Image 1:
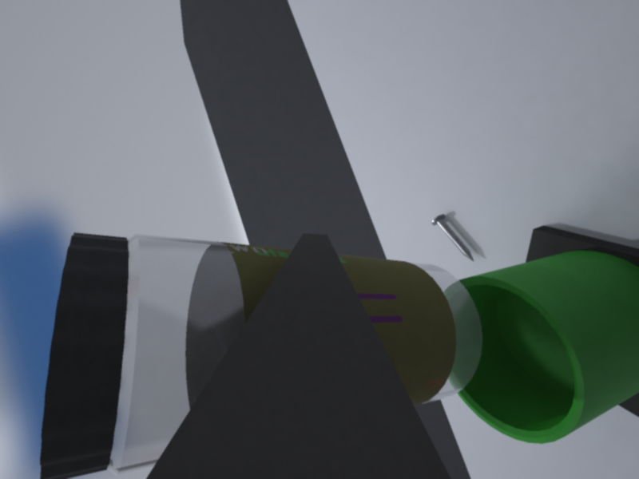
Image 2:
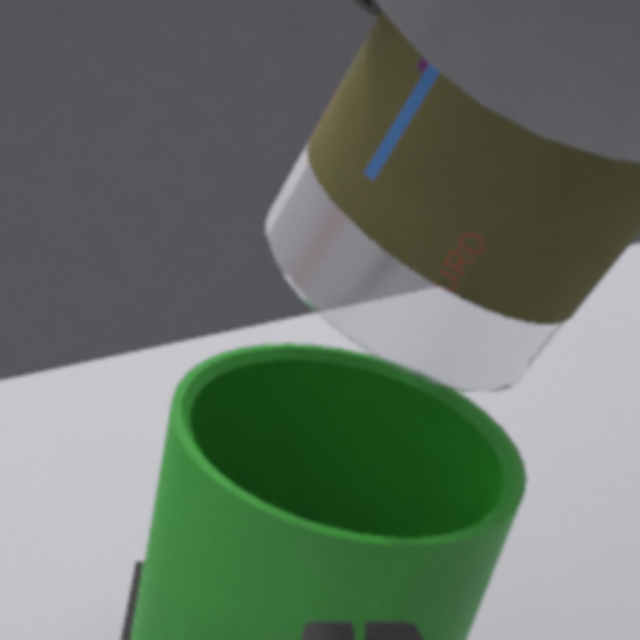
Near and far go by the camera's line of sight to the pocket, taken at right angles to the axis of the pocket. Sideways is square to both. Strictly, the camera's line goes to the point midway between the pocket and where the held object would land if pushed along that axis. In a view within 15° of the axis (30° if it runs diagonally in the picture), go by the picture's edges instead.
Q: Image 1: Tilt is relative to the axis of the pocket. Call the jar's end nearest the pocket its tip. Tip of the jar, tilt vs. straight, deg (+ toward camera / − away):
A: -15°
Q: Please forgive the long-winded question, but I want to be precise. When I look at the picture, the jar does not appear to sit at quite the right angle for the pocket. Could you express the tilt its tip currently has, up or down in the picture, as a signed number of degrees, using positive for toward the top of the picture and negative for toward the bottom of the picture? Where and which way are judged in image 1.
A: -8°
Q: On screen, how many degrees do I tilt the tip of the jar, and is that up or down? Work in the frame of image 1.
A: 8°, up
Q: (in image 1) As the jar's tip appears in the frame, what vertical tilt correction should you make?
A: Tip tilted up
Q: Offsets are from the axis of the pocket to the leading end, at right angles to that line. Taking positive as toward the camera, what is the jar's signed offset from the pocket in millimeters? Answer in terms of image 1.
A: -12.2 mm
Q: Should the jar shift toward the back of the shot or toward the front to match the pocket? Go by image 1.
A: Toward the front
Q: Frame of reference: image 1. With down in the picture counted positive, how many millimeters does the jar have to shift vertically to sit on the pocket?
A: 21.3 mm
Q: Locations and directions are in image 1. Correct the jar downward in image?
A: Yes
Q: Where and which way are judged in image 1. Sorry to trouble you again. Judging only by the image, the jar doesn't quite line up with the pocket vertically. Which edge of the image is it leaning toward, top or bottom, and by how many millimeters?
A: Top, 21.3 mm
